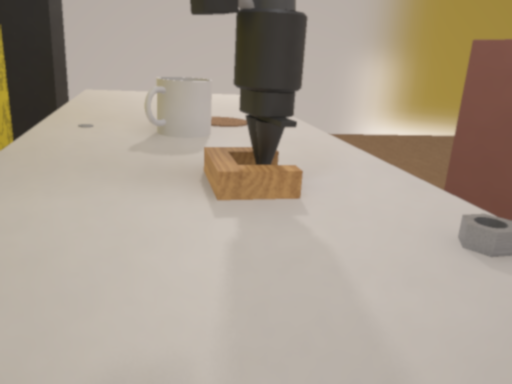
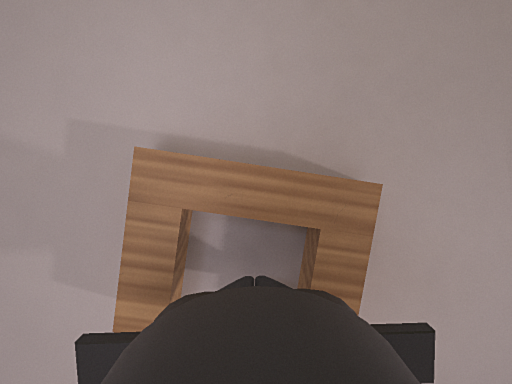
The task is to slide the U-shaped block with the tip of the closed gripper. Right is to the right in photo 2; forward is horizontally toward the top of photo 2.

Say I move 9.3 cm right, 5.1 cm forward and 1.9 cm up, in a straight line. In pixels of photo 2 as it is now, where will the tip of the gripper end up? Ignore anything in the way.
(466, 186)

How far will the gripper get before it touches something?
About 1.3 cm
